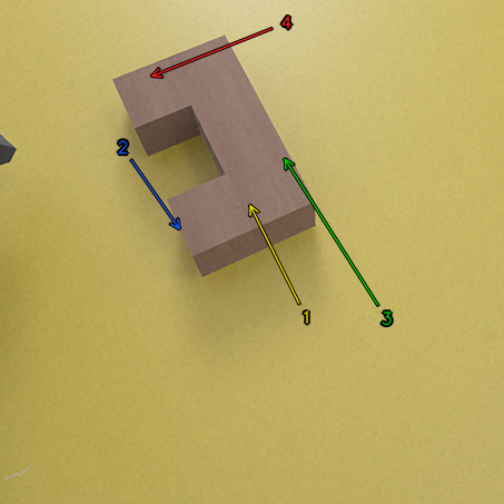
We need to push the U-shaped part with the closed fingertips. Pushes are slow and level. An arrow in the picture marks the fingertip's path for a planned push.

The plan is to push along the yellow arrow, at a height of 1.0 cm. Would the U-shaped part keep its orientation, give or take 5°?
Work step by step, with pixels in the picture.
The push goes from [299, 303] to [250, 205].
In the picture, it goes mostly up.
The center of mass is at [221, 149].
The push's line passes through the center of mass.
Pushing up, through the center of mass, slides it with almost no turn.
Answer: Yes
